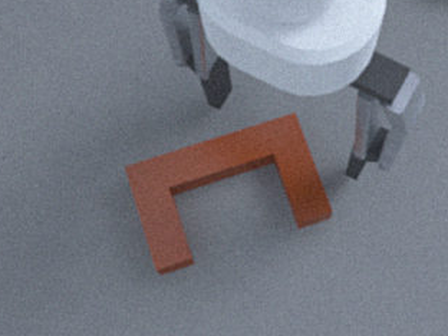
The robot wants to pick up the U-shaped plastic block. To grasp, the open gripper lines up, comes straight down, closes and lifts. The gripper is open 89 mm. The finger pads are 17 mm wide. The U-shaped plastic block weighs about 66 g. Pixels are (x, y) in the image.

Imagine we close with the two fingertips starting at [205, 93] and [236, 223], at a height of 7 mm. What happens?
It's held firmly, and lifts cleanly.
